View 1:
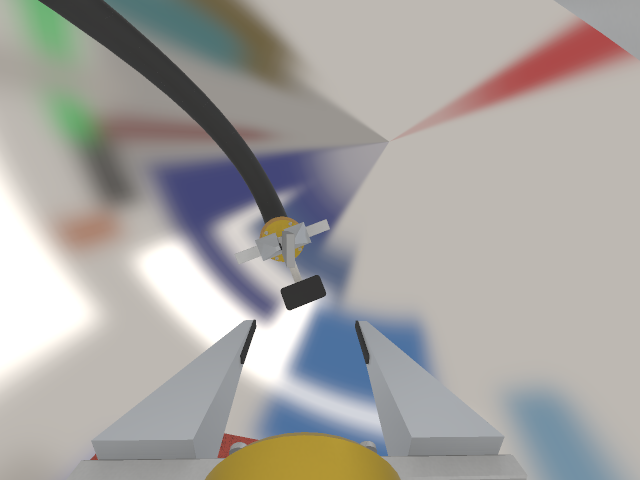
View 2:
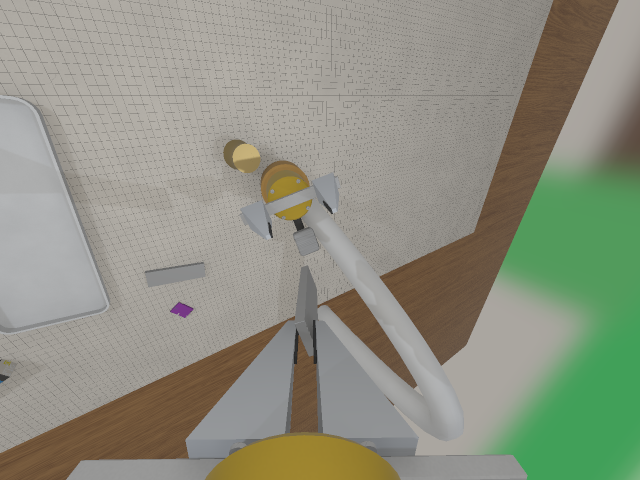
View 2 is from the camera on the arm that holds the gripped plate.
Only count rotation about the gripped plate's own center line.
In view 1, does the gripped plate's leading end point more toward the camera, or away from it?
toward

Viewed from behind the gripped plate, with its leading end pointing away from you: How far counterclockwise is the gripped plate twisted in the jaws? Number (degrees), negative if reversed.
21
